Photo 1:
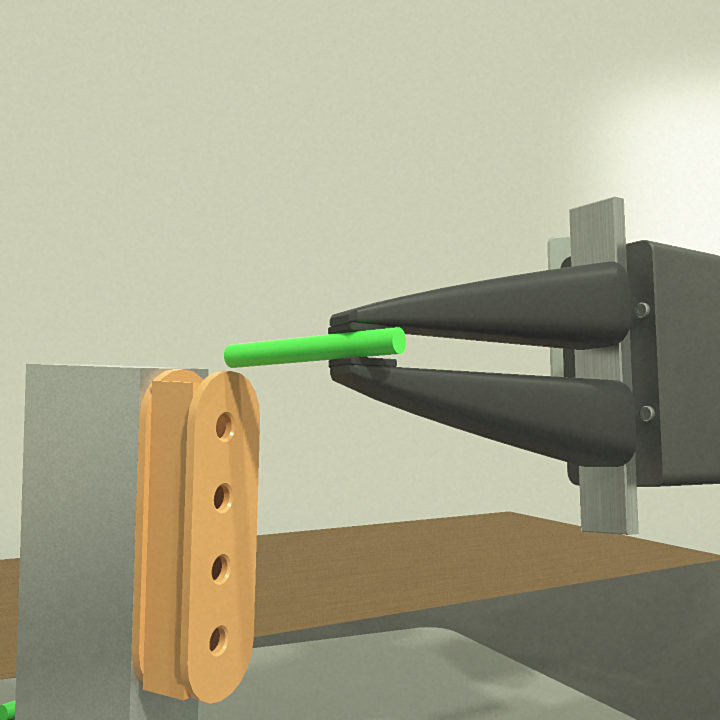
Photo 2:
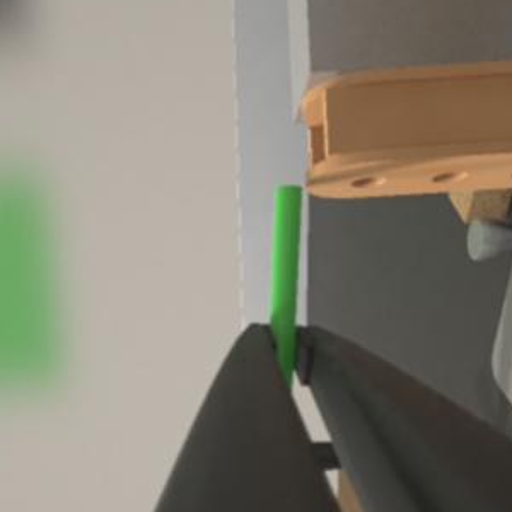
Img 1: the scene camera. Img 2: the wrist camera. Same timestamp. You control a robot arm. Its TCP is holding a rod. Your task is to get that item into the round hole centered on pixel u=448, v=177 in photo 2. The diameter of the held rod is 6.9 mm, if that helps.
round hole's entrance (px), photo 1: (223, 498)
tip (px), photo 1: (231, 356)
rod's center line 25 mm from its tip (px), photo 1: (299, 350)
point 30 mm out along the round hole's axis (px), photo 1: (309, 508)
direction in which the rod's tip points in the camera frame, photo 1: [-0.84, 0.07, 0.54]
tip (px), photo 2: (289, 188)
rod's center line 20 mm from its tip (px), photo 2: (285, 267)
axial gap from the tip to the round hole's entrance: 0.1 cm
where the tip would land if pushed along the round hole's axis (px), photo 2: (288, 185)
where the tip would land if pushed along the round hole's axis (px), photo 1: (230, 356)
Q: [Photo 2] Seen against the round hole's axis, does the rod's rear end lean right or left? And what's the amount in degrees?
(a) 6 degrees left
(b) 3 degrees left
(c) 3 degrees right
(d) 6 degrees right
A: a
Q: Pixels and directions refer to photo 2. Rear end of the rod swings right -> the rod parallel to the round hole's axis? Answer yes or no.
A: yes
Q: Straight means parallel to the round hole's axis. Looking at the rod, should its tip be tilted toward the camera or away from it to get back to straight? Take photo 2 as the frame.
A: away
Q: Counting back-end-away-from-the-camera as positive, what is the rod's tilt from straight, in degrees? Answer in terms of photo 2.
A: 2 degrees
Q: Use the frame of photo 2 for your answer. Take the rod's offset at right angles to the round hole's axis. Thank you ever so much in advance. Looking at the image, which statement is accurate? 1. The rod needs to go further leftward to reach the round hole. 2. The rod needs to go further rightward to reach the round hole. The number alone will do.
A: 2
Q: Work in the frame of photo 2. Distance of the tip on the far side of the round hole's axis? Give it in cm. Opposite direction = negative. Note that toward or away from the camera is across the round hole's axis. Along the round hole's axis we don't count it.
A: -1.1
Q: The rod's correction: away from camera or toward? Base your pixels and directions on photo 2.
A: Away from the camera.
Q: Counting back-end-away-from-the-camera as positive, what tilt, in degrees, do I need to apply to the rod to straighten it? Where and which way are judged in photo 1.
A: 4 degrees
